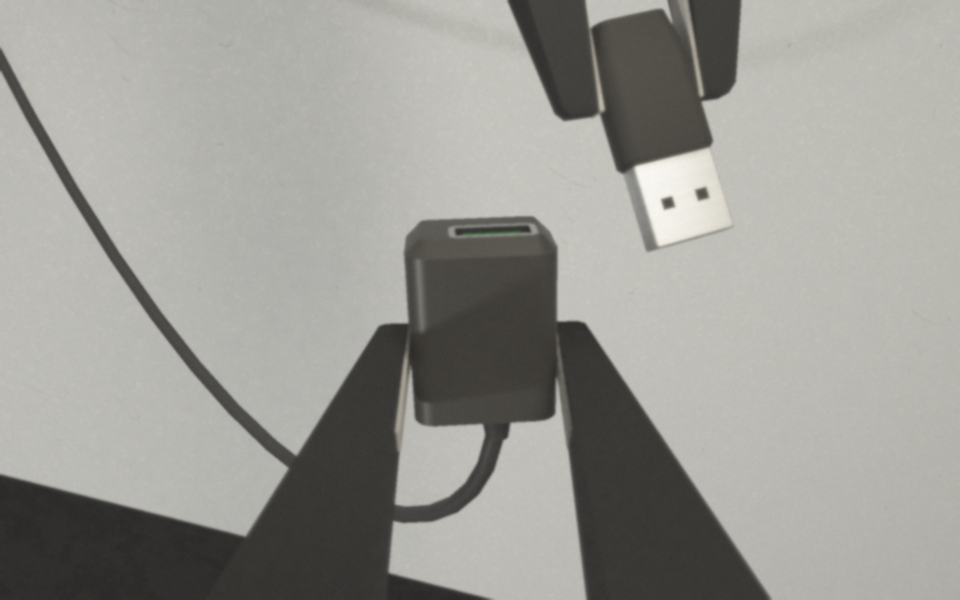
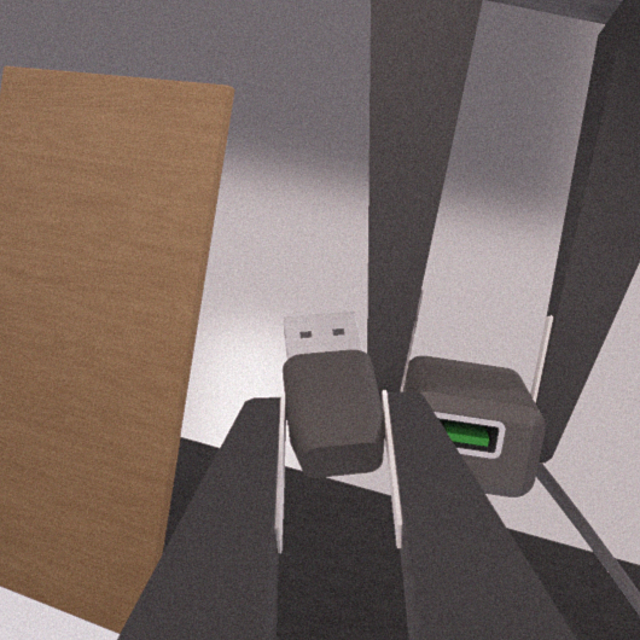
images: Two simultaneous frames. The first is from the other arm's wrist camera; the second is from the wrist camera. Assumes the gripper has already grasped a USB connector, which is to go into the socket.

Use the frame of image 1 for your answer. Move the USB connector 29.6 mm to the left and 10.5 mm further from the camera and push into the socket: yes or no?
No. Swing the USB connector's rear end 18 degrees to the right and 21 degrees nearer to the camera, pivoting on its tip. Turn it 10 degrees clockwise, as seen from its rear end. Then make that move, and push it straight in.
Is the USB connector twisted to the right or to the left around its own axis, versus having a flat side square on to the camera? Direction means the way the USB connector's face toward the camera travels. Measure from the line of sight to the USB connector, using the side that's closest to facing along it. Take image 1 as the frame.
Right
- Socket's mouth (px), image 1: (492, 230)
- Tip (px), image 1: (689, 240)
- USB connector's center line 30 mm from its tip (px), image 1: (630, 40)
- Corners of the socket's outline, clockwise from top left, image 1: (454, 228), (529, 225), (532, 233), (454, 236)
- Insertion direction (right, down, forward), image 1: [0.03, 0.93, 0.36]
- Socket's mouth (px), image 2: (462, 435)
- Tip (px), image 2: (319, 324)
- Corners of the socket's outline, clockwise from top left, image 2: (429, 416), (500, 427), (495, 453), (424, 442)
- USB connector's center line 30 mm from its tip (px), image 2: (340, 447)
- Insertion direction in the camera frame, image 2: [0.04, -0.21, 0.98]
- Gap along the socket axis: 2.0 mm
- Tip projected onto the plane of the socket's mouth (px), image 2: (320, 321)
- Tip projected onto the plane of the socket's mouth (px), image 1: (688, 253)
